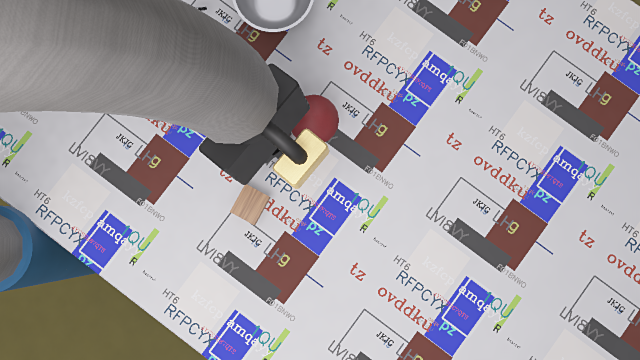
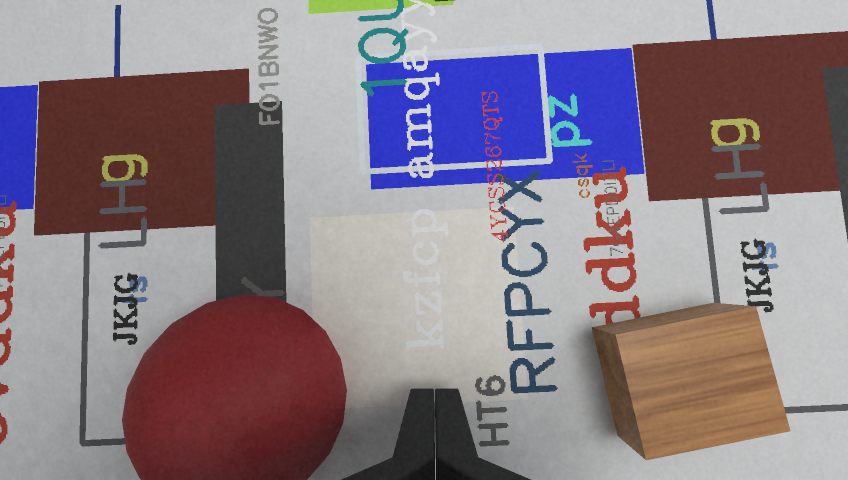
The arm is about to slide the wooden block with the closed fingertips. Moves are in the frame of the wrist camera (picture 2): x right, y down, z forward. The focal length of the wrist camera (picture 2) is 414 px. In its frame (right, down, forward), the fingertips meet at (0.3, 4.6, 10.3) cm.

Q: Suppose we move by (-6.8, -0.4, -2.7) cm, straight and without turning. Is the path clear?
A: No

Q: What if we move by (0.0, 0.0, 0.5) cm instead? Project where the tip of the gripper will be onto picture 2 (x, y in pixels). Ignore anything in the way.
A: (434, 416)

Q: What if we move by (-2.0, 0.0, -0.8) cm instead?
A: (348, 440)

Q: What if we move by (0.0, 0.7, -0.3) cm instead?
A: (435, 460)

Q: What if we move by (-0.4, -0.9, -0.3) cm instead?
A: (420, 392)
